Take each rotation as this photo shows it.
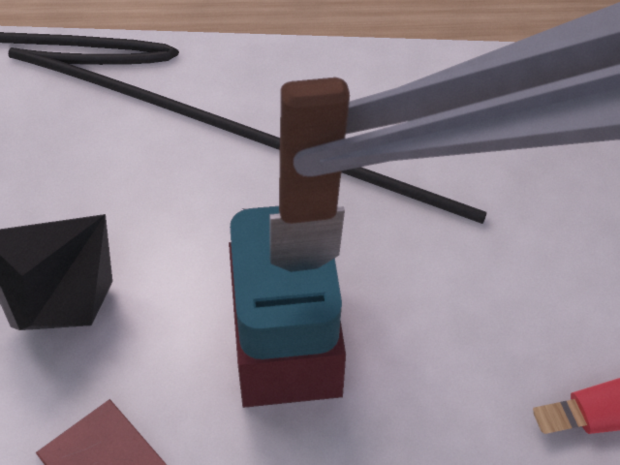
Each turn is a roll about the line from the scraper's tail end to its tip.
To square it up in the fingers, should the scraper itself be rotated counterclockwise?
no
